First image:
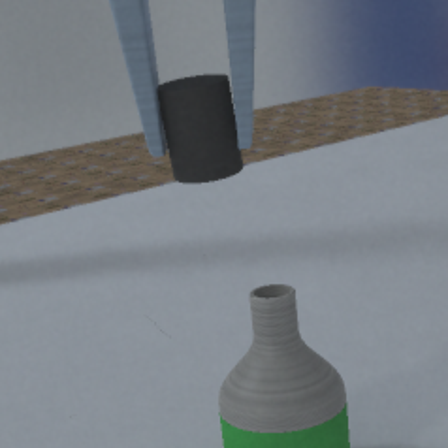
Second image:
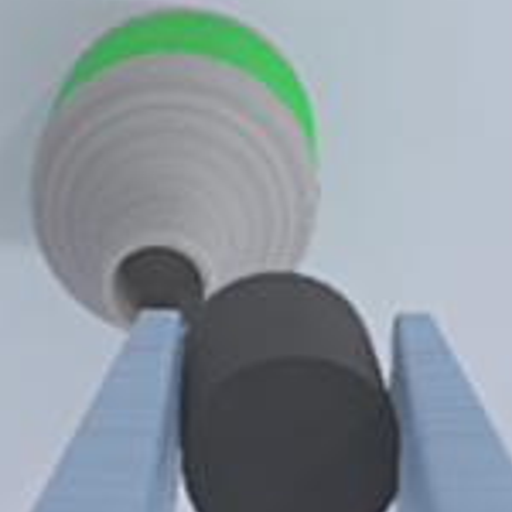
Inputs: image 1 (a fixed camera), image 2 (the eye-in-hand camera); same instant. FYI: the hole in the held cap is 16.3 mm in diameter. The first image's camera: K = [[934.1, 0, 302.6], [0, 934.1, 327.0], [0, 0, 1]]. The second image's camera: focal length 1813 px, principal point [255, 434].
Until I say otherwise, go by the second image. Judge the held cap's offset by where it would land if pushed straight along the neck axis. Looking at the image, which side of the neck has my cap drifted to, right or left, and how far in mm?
Right, 14.4 mm
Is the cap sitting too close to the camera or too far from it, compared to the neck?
Too close
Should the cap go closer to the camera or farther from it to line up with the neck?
Farther
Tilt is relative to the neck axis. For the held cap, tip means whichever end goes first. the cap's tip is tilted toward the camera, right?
no
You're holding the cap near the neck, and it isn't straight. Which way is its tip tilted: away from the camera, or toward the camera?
away
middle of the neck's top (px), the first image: [272, 291]
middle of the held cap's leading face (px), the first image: [208, 173]
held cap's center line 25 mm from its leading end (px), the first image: [193, 87]
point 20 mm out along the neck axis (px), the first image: [266, 230]
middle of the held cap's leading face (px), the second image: [275, 364]
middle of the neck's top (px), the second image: [157, 290]
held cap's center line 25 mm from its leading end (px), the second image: [292, 455]
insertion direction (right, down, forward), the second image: [0.01, -0.43, 0.90]
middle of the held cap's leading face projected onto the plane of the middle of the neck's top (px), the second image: [277, 236]
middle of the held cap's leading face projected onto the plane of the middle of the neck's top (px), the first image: [224, 303]
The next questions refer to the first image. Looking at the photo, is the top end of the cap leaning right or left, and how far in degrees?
Left, 4°
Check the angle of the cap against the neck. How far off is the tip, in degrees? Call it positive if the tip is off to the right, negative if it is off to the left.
+4°
